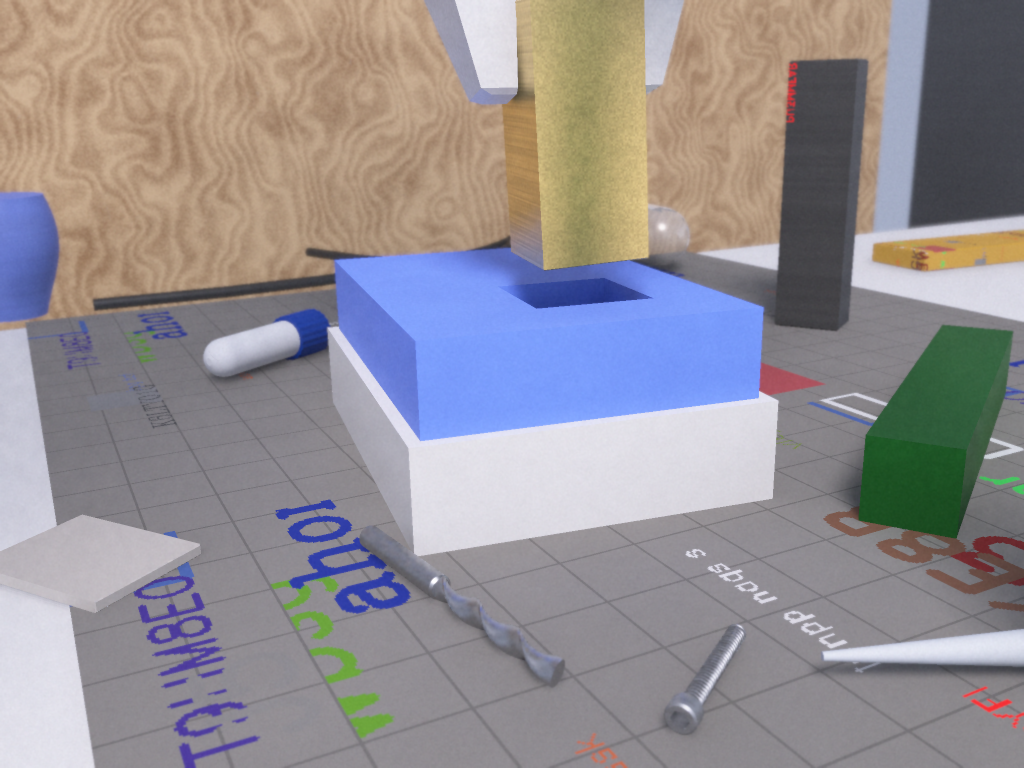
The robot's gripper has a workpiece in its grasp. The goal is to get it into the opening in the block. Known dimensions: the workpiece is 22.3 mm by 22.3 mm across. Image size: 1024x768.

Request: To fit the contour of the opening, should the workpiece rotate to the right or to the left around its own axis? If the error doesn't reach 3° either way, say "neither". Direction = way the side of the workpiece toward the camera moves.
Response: neither

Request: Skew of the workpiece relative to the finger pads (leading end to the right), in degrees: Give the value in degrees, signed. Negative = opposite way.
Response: +3

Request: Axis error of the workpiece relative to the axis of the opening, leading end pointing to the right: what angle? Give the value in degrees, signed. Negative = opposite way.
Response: +2

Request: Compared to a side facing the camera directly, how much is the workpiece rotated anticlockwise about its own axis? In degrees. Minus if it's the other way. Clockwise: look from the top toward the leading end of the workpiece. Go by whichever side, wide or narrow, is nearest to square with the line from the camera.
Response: +20

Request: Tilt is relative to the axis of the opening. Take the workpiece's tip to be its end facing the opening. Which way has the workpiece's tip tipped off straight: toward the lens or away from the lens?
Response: Away from the lens, by 2°.

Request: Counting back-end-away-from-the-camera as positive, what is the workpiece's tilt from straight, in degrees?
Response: -2 degrees

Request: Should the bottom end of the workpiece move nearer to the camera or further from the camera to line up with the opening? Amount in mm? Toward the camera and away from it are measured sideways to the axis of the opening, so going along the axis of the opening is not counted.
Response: Further, 3.6 mm

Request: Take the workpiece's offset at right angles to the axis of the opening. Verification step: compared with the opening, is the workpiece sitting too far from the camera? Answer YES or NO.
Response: NO
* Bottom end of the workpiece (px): (577, 255)
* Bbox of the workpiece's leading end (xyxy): [511, 241, 648, 271]
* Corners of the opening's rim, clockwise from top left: (497, 286), (604, 277), (653, 298), (536, 308)
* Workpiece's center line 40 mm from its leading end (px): (569, 53)
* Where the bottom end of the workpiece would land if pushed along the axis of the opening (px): (577, 295)
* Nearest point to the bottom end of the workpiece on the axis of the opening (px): (572, 252)
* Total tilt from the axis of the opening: 3°
